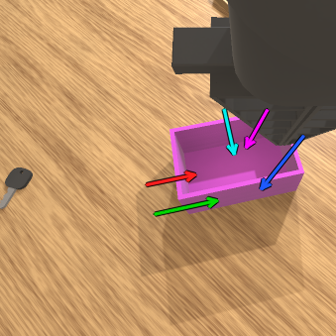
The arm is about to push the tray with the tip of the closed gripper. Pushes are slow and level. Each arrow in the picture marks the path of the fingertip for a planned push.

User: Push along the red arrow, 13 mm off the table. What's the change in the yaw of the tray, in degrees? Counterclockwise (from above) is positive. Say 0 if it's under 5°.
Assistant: 0
